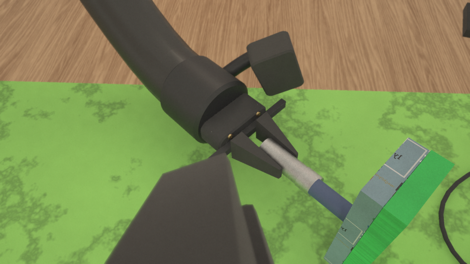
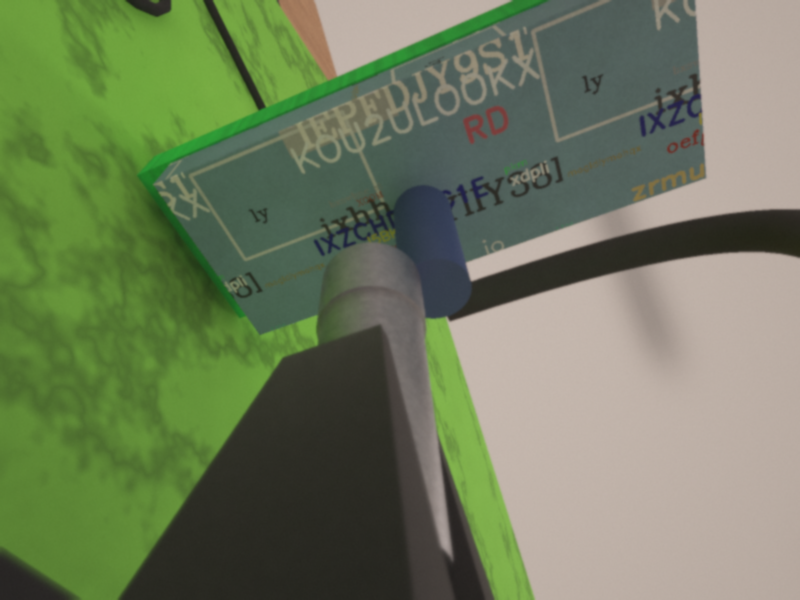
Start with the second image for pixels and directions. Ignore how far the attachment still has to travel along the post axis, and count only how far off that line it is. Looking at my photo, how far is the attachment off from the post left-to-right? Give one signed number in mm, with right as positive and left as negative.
-12 mm
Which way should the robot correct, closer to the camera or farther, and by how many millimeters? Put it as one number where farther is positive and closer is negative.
+3 mm
